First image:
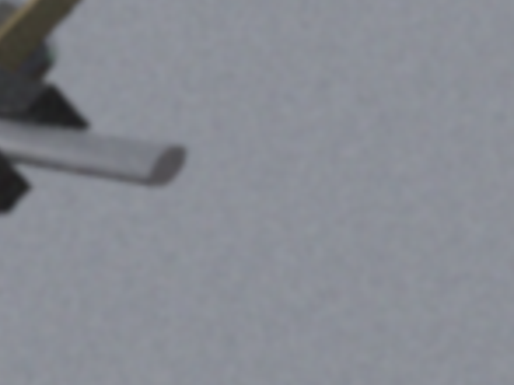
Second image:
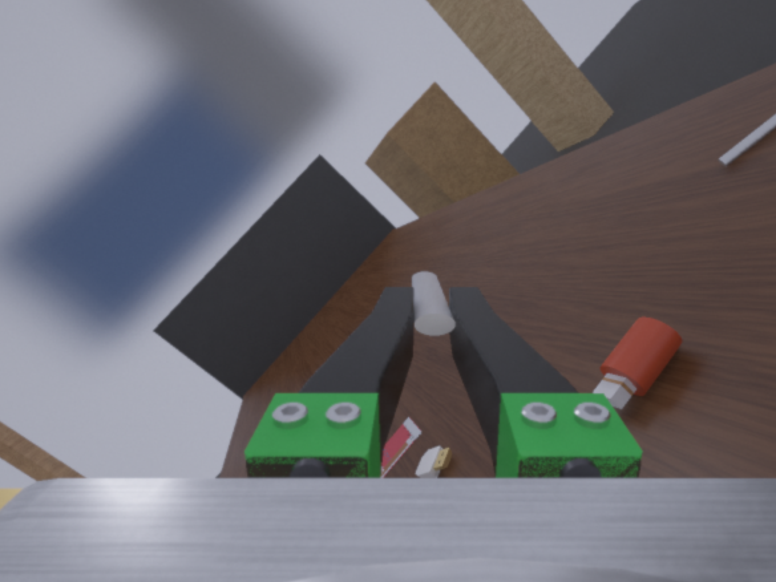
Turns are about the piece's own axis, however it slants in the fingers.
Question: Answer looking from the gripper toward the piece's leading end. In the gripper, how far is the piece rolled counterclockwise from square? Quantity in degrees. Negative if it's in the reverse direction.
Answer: 0
